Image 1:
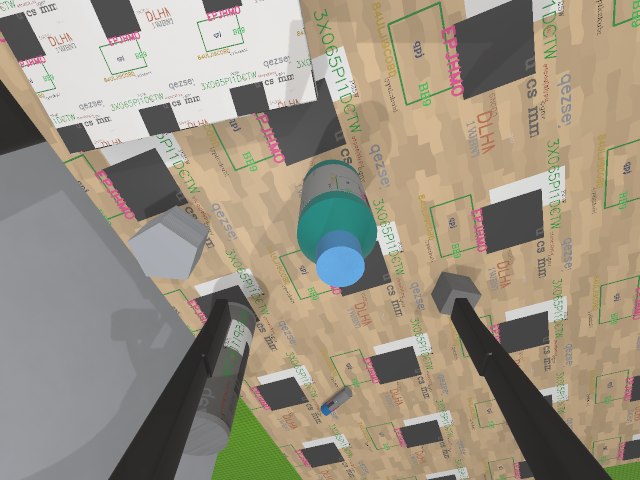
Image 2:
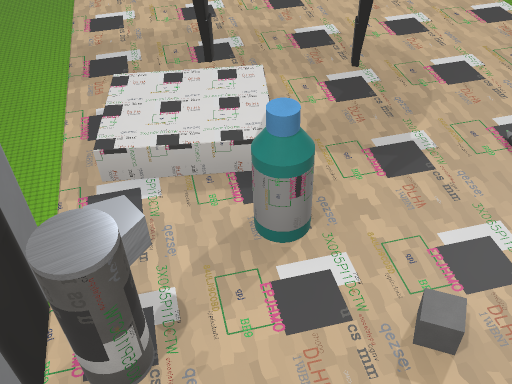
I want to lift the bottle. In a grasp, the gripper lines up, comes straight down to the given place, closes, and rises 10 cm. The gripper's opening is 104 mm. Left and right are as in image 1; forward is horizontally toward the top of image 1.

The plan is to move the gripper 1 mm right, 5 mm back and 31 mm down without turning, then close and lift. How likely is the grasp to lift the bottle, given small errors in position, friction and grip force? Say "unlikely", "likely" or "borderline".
unlikely
